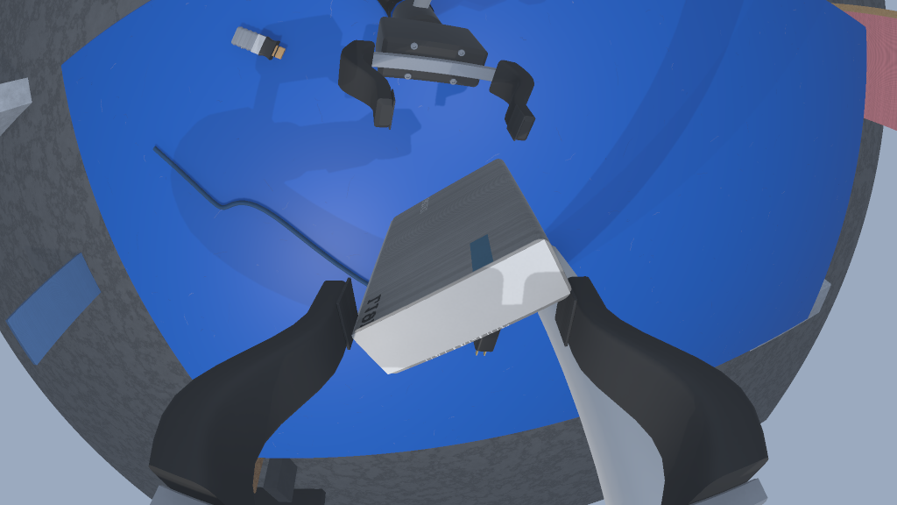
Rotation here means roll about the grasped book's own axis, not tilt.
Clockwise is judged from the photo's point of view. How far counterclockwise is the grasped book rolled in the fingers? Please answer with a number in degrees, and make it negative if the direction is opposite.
+30

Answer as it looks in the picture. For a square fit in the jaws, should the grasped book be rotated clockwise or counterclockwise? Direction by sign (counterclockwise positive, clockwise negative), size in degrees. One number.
-30
